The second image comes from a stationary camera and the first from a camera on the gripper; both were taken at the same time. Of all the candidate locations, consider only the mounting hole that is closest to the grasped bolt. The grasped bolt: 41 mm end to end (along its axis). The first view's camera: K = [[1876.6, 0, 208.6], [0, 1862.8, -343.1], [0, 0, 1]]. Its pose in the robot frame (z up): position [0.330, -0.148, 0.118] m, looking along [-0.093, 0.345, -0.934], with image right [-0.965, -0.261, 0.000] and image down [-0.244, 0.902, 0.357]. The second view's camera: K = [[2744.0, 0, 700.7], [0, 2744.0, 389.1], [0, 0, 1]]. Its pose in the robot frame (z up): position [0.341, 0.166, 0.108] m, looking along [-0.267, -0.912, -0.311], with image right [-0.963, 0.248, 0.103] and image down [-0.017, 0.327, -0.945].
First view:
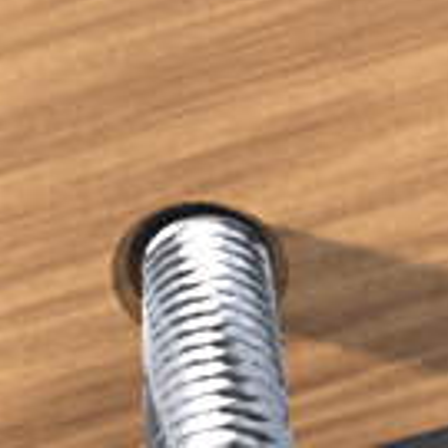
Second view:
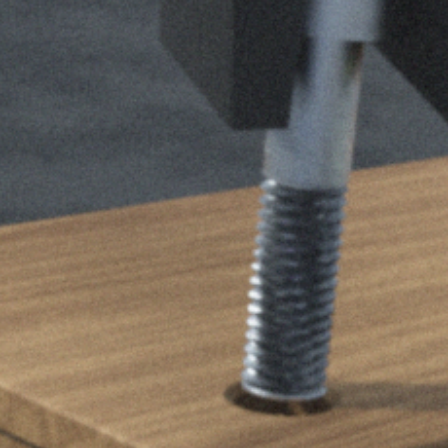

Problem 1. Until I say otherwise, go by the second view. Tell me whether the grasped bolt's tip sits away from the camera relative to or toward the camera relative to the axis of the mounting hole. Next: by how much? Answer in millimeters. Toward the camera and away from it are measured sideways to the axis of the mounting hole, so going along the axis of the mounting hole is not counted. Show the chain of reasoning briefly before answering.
The second view: tip at (283, 389), mounting hole at (283, 396)
The first view: tip at (205, 264), mounting hole at (200, 273)
Let g be the gap along the axis, d the offset away from the second view's camera, and s the offset to the right in the second view
s ≈ 0.0 mm
In the second view it looks 0.6 mm out along the axis: 0.95 g + 0.33 d = 0.6
In the first view it looks -0.5 mm out along the axis: 0.63 g - 0.72 d + 0.29 s = -0.5
Solving: g = 0.3 mm, d = 1.0 mm
So: Away, 1.0 mm
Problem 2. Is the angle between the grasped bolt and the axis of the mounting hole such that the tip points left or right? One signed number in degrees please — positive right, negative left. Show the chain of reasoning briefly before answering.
Tip at (283, 389)
30 mm back along its center line: (317, 71)
If it were straight, that would be at (301, 71)
The difference has a component of 15.6 px right
At about 11.33 px/mm, that's 15.6 / 11.33 = 1.4 mm
Its tail end leans asin(1.4 / 30) = 3° that way, so its tip points left
So: -3
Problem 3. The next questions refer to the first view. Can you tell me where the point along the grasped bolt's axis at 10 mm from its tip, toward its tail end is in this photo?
(214, 382)
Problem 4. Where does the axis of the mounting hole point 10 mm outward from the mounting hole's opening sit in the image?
(199, 391)
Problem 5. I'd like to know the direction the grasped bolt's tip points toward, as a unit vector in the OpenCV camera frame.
[-0.05, -0.36, 0.93]
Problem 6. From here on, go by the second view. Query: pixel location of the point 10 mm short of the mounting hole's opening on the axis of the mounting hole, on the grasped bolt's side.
(289, 292)
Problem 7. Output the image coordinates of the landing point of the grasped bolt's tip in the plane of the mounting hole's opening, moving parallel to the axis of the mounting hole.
(282, 393)
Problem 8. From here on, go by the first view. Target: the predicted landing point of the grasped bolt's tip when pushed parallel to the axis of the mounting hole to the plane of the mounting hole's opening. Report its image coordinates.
(205, 261)
